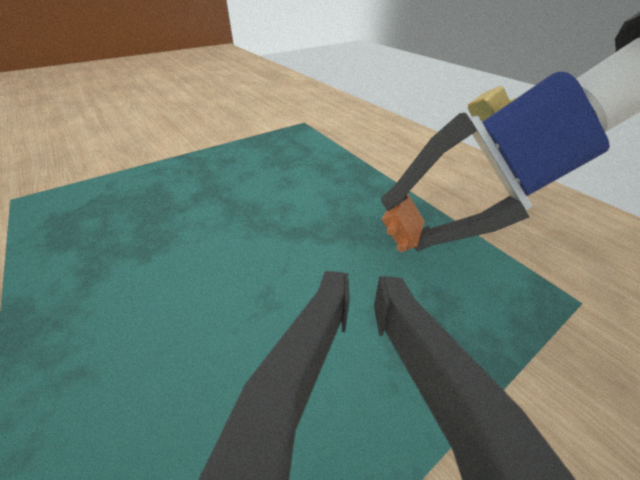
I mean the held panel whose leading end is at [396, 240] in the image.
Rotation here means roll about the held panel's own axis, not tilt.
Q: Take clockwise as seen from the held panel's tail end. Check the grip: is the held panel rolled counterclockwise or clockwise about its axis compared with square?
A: Counterclockwise
